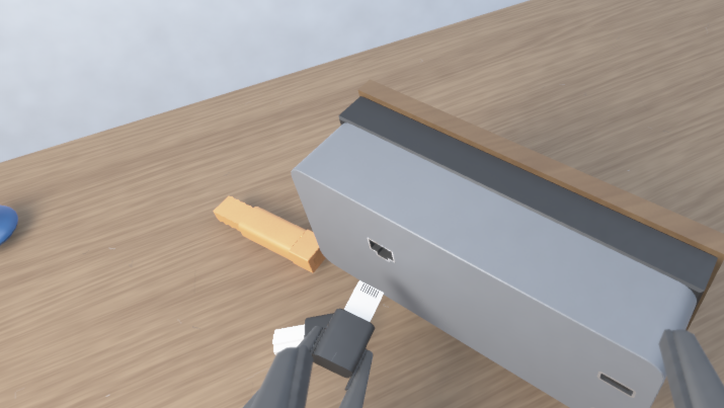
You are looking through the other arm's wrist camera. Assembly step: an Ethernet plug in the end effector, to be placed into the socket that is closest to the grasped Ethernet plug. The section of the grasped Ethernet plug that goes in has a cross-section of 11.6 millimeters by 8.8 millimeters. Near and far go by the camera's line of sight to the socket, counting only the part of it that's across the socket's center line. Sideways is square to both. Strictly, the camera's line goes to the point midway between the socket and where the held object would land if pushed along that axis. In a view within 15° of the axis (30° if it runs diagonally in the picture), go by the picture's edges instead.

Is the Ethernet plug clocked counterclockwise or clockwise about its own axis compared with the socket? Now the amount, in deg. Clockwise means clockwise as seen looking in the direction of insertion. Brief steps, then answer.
Across its leading end, its midline runs from [358, 282] to [382, 294]
Matched to the socket, that would run from [358, 285] to [382, 292]
So it's rolled about 24° clockwise
Answer: clockwise, 24°

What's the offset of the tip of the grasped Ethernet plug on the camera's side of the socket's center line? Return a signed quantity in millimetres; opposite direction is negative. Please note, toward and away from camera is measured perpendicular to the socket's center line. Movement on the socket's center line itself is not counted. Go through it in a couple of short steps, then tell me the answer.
Leading end at [370, 288], socket at [381, 250]
Gap along the axis ≈ 11.2 mm
Pushed straight in, it lands at [386, 269]
Its miss has a component of 11.0 px away from the camera
Scale that way ≈ 0.83 px/mm
Offset = 11.0 / 0.83 = 13.3 mm
Answer: -13.3

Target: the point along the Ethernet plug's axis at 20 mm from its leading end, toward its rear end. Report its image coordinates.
[349, 331]

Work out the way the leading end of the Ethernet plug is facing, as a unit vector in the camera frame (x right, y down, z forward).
[0.31, -0.71, 0.64]

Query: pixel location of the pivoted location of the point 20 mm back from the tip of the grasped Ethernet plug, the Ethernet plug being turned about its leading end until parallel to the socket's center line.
[339, 326]

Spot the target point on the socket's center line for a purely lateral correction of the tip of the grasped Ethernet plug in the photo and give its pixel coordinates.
[363, 269]
